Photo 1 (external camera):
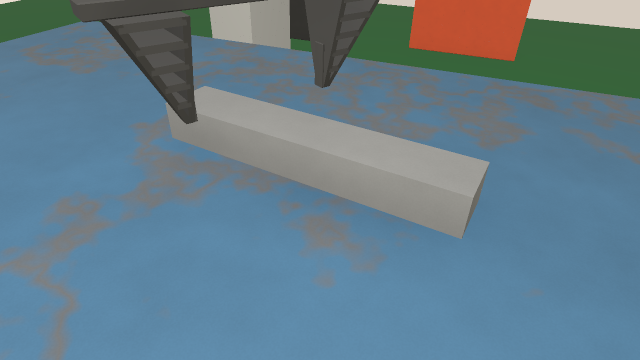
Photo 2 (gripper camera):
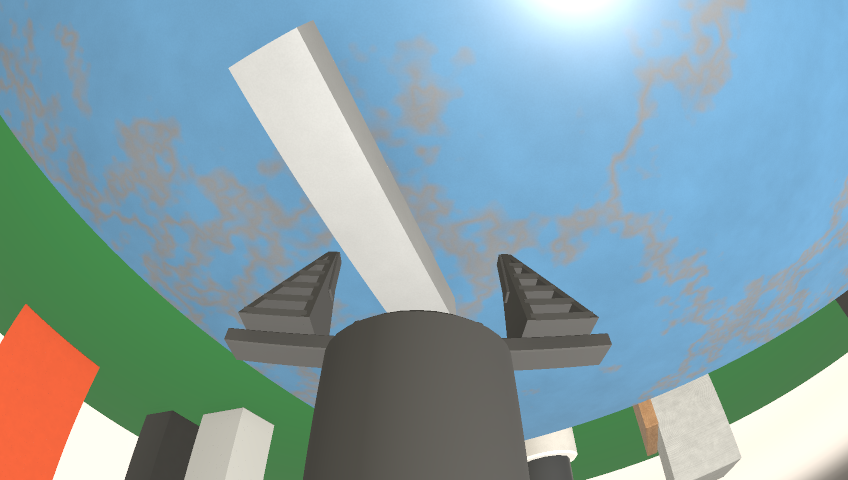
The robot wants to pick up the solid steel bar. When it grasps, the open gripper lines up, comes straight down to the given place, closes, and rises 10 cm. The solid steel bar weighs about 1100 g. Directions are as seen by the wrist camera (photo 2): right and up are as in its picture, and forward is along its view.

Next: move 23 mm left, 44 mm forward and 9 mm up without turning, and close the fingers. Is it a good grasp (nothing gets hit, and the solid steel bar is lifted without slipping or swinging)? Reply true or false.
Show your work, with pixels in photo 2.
Open fingertips: (318, 237) and (440, 239)
Their height above the table: 6 mm
Way in: clear.
The fingers overlap it by 17 mm from their tips.
Width at the pads: 39 mm
Once gripped, the pads press on it about 20° from head-on.
Weight: about 1100 g
Center of mass: (365, 208), 25 mm horizontally from the middle of where it's gripped
That's more twist than the pads can resist.
Answer: false
